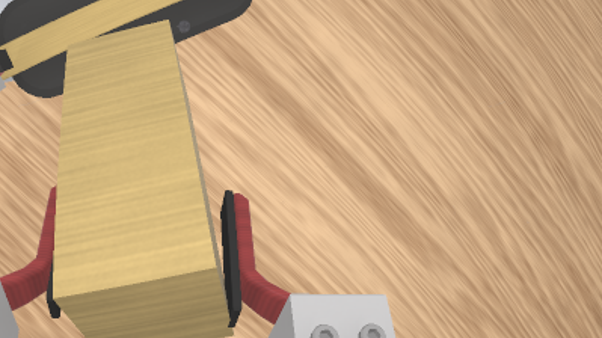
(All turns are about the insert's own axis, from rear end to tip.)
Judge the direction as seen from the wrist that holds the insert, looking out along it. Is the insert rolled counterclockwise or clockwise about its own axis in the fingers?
counterclockwise
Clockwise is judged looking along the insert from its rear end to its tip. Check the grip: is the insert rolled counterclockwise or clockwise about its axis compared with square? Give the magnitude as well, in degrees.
counterclockwise, 15.7°
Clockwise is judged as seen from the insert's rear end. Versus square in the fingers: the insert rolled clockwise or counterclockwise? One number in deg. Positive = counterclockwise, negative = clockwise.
15.7
